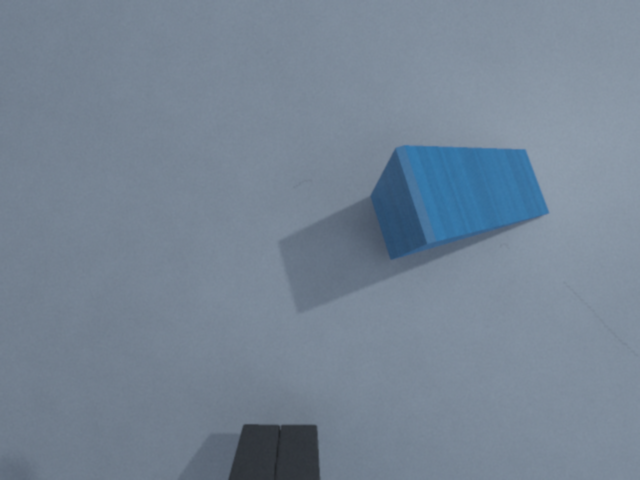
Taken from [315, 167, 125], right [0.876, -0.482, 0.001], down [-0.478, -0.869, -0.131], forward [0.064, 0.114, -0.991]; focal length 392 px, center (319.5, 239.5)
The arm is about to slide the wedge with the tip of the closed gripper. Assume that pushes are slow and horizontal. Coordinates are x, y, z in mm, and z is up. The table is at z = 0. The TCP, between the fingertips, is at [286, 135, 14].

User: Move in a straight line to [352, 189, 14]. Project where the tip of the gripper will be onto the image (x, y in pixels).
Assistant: [391, 162]

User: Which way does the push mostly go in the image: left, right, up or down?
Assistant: up

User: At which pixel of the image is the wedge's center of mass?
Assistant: [449, 201]

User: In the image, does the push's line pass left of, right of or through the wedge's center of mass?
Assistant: Left of it

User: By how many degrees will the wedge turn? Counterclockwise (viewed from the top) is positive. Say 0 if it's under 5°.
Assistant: -37
